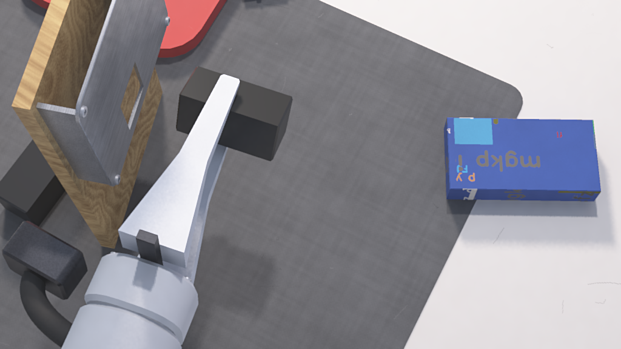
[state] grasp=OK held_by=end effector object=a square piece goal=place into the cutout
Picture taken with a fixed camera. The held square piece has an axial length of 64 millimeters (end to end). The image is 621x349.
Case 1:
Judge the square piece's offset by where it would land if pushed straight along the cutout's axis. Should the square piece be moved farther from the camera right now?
No

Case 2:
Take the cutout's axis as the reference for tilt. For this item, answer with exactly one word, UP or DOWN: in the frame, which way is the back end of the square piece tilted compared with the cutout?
DOWN

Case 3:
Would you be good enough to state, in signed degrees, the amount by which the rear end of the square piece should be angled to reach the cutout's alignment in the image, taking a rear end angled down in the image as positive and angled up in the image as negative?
-7°

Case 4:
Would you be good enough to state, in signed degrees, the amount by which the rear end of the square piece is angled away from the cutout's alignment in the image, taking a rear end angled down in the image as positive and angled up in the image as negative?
+7°

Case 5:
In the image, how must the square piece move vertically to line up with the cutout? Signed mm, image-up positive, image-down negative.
-5.1 mm
